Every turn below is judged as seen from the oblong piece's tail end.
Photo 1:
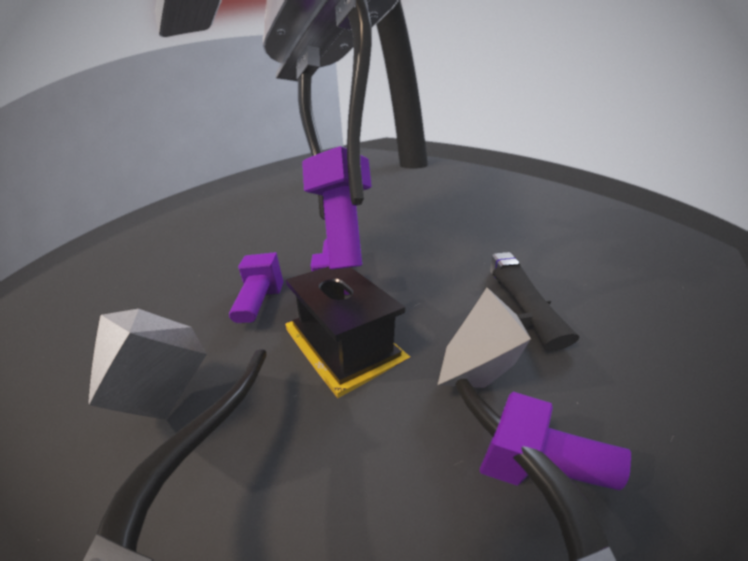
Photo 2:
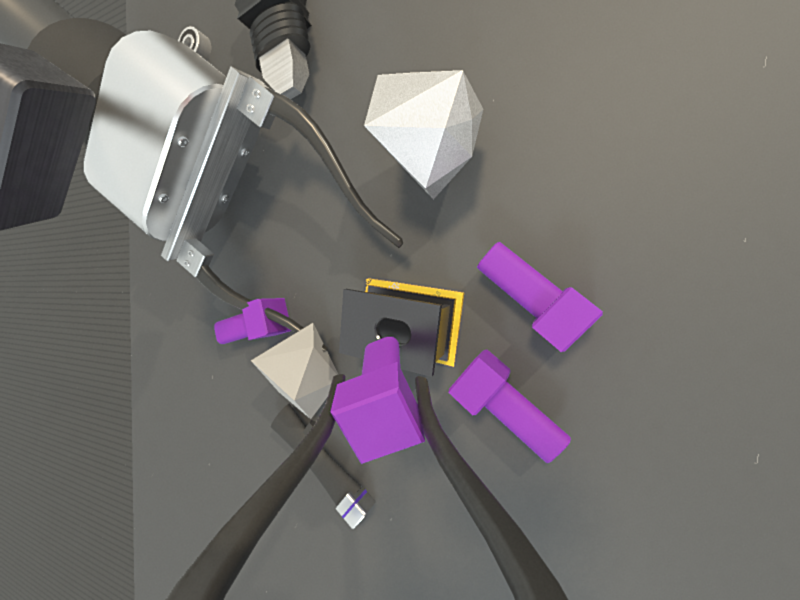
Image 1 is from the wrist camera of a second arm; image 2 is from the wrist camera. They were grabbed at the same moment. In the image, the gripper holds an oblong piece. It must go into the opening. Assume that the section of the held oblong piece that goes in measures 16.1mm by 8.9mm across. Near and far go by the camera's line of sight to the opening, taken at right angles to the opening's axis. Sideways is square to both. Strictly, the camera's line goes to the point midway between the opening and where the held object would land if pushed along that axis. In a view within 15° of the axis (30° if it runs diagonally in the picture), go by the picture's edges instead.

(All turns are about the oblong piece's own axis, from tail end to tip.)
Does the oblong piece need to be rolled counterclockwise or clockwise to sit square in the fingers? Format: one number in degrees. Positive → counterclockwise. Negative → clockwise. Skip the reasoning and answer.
-25

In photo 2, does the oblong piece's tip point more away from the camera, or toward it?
Away
